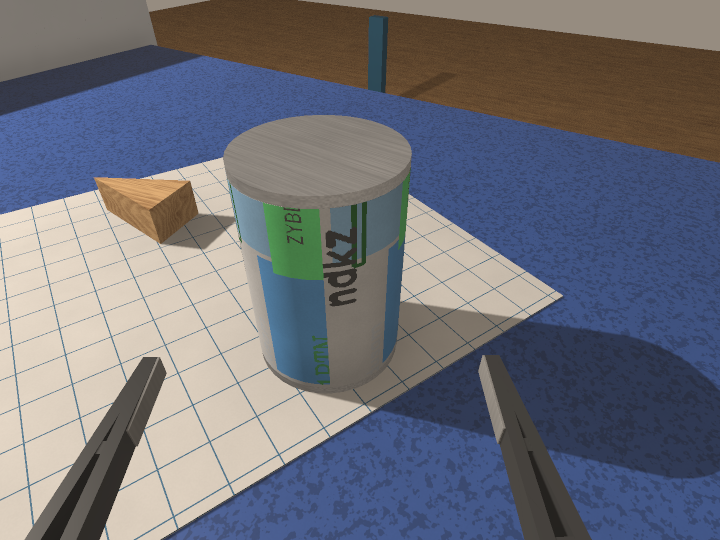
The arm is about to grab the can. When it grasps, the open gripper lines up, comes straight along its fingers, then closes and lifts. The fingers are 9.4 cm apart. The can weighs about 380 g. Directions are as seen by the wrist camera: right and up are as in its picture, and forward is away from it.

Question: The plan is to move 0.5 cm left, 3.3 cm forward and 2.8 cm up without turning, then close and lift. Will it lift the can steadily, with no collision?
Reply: No.

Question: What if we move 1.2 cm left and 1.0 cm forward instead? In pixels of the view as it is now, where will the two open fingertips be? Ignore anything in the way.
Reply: [139, 358] and [435, 356]

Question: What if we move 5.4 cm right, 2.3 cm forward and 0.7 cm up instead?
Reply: [349, 330] and [617, 329]
